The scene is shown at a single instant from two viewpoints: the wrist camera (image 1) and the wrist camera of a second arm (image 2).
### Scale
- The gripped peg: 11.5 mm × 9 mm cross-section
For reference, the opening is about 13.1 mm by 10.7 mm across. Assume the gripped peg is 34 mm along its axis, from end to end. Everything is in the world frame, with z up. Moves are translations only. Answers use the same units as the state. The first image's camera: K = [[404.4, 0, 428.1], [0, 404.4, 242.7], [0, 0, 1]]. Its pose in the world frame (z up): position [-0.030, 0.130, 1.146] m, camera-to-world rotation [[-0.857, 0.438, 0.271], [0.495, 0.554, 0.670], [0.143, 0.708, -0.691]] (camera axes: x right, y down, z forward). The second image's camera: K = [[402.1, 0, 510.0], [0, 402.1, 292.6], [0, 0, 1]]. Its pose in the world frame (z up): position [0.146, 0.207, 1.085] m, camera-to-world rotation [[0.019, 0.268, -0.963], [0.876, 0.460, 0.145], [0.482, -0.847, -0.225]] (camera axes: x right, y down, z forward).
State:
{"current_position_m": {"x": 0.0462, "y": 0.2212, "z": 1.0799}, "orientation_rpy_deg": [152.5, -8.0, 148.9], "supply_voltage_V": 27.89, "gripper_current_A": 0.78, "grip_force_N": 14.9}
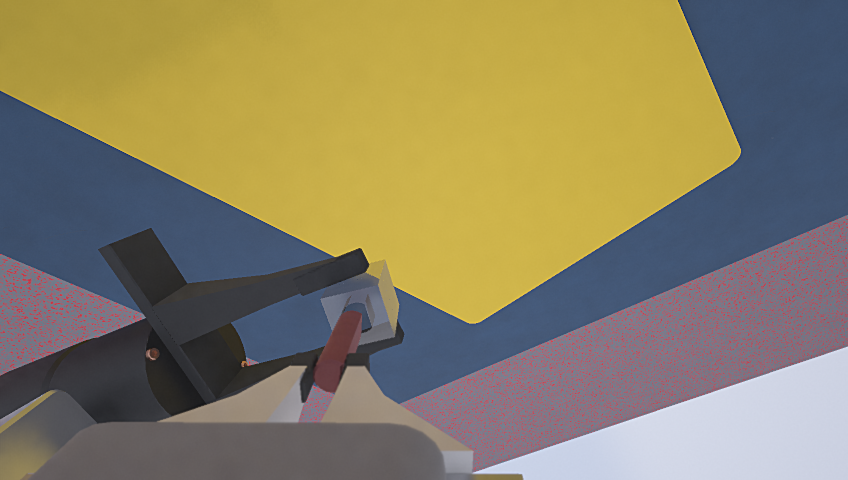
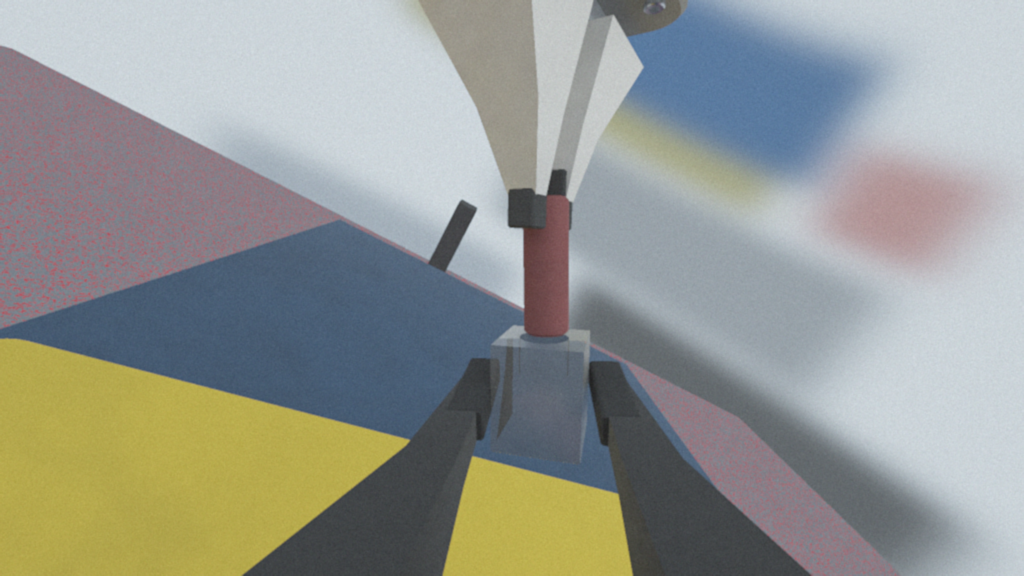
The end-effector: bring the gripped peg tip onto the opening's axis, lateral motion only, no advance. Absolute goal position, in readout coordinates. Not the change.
{"x": 0.0442, "y": 0.2210, "z": 1.0795}
